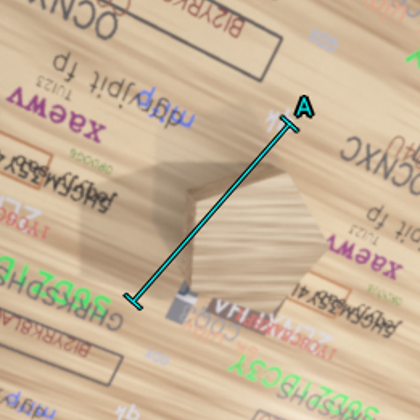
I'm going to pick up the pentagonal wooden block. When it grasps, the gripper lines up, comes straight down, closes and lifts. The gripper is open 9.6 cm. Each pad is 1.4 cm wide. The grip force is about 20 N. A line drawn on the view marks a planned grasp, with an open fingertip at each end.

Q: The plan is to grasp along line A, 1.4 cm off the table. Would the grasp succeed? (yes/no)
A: no
